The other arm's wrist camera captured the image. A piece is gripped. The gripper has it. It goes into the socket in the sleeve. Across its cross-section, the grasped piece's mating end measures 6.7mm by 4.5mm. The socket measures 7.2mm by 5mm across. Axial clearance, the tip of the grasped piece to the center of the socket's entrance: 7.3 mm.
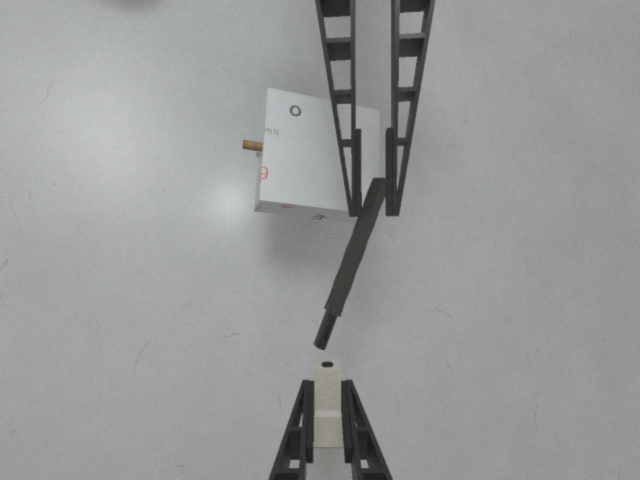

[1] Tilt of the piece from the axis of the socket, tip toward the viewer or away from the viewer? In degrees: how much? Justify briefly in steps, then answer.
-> If it were straight, the piece would be seen about 72° from end-on
It's seen about 76° from end-on
Its back end leans 76 - 72 = 4° away from the viewer, so its tip points toward the viewer
Answer: 4° toward
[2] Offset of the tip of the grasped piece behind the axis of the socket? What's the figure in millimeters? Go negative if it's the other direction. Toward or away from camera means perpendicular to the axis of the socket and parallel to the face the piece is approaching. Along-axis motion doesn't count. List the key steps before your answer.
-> Tip at (319, 347), socket at (327, 364)
Gap along the axis ≈ 7.3 mm
Pushed straight in, it lands at (319, 364)
Its miss has a component of 0.1 px away from the viewer
Scale that way ≈ 0.88 px/mm
Offset = 0.1 / 0.88 = 0.1 mm
Answer: 0.1
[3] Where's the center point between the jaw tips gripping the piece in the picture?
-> (373, 216)
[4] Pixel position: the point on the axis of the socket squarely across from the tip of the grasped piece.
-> (327, 347)
